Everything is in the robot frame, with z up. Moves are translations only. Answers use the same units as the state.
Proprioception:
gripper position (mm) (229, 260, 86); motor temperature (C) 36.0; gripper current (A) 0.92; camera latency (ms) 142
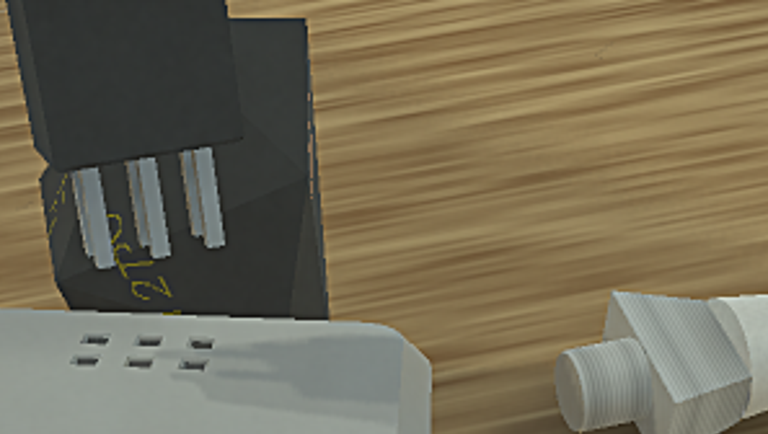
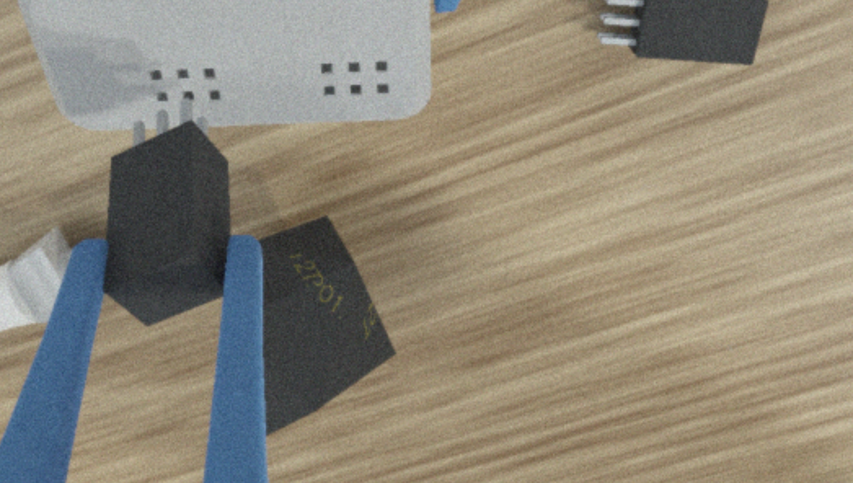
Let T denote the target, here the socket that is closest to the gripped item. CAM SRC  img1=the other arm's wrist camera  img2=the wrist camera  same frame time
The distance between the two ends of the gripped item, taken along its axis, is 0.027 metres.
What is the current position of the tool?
(229, 260, 86)
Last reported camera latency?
142 ms
